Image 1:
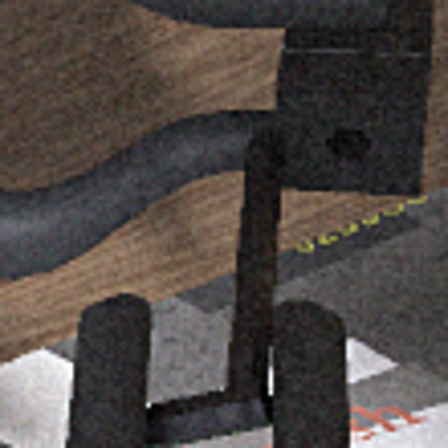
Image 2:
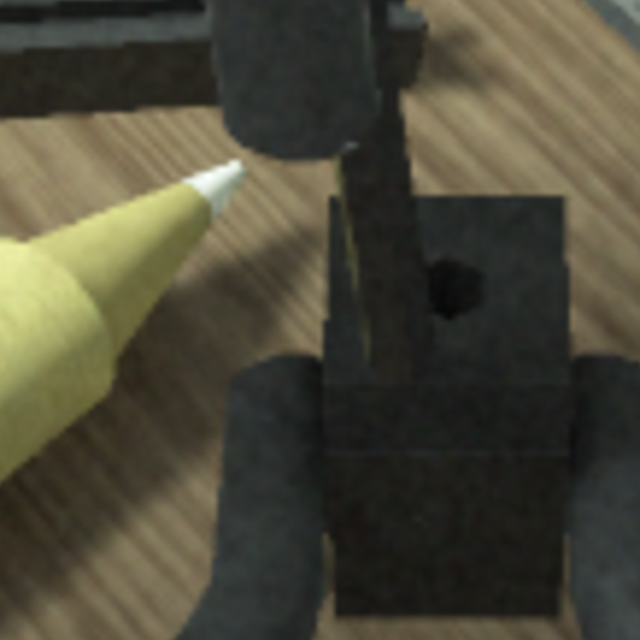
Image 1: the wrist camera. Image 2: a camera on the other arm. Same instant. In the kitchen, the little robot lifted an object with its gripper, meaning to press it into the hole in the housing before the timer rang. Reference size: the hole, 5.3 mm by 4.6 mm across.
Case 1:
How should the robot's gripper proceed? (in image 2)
Swing the object's rear end 5.5° to the right and 4.1° nearer to the camera, pivoting on its tip. Twist it 18.4° clockwise, as seen from its rear end. Shift the object 3 mm to the right and 9 mm further from the camera. Then slide it straight in.
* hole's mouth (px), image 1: (349, 144)
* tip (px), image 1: (266, 141)
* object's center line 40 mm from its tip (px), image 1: (244, 422)
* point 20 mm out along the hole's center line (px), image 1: (332, 284)
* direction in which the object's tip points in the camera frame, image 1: [0.07, -0.69, 0.72]
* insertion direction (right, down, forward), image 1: [0.13, -0.75, 0.64]
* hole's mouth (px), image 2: (447, 288)
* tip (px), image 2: (402, 363)
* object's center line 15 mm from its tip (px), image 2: (371, 166)
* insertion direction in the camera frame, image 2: [0.00, 0.67, 0.74]
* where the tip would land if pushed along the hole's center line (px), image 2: (403, 395)
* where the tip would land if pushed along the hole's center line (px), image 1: (269, 123)
